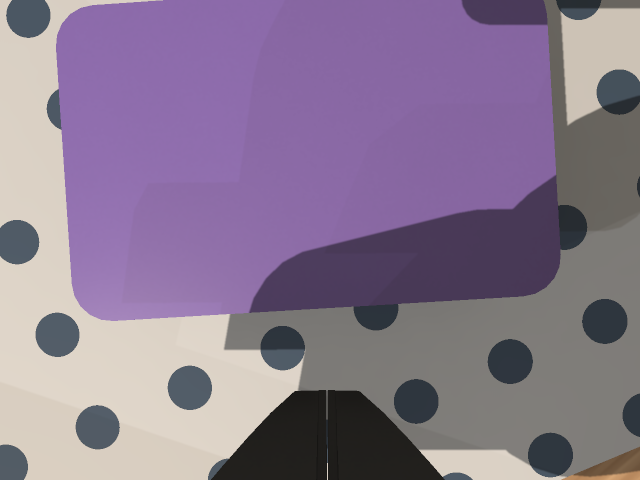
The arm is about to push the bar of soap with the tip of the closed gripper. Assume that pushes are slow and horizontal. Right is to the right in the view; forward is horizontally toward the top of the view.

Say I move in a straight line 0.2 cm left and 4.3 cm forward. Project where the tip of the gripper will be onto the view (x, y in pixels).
[315, 190]

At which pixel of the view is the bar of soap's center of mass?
[309, 161]

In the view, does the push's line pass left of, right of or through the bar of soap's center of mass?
Through it

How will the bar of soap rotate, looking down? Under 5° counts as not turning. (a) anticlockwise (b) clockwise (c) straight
c

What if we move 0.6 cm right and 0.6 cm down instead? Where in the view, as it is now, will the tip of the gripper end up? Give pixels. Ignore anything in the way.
[352, 388]
